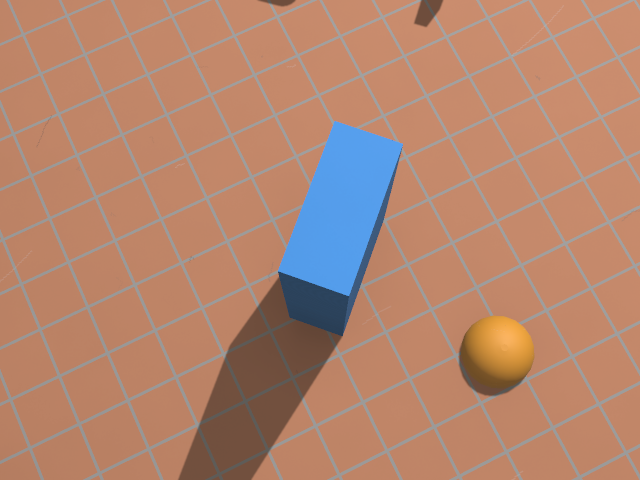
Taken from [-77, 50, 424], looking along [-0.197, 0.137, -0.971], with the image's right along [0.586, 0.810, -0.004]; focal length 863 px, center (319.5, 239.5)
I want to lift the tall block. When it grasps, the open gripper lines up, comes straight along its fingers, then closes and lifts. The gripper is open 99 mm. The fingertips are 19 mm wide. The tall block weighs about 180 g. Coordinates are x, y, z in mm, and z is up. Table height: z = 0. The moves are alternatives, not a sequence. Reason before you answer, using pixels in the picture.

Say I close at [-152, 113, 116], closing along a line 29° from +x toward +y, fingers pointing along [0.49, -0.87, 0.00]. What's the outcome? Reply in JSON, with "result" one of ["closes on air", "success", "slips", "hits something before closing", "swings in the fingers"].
Open fingertips: [224, 129] and [465, 235]
Their height above the table: 116 mm
Way in: clear.
The fingers overlap it by 24 mm from their tips.
Width at the pads: 29 mm
Once gripped, the pads press on it head-on.
Weight: about 180 g
Center of mass: [339, 241]
The pads can hold that.
Answer: {"result": "success"}

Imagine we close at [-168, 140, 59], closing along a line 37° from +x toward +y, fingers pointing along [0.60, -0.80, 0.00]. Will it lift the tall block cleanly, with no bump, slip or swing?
Open fingertips: [262, 128] and [475, 191]
Their height above the table: 59 mm
Way in: clear.
Between the pads: nothing. They close 7 mm short of it.
Answer: No

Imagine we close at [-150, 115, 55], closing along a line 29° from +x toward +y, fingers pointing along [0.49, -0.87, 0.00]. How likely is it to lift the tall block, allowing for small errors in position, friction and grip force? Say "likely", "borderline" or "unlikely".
Open fingertips: [246, 180] and [450, 271]
Their height above the table: 55 mm
Way in: clear.
The fingers overlap it by 24 mm from their tips.
Width at the pads: 28 mm
Once gripped, the pads press on it head-on.
Weight: about 180 g
Center of mass: [339, 241]
The pads can hold that.
Answer: likely

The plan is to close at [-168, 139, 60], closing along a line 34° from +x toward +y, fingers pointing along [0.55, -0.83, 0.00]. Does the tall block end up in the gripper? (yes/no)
Open fingertips: [262, 124] and [472, 198]
Their height above the table: 60 mm
Way in: clear.
Between the pads: nothing. They close 6 mm short of it.
Answer: no

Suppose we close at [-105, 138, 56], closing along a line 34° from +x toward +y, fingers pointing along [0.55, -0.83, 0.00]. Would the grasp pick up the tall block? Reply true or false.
Open fingertips: [342, 237] and [558, 316]
Their height above the table: 56 mm
Way in: a finger hits the tall block at [365, 173].
Answer: false
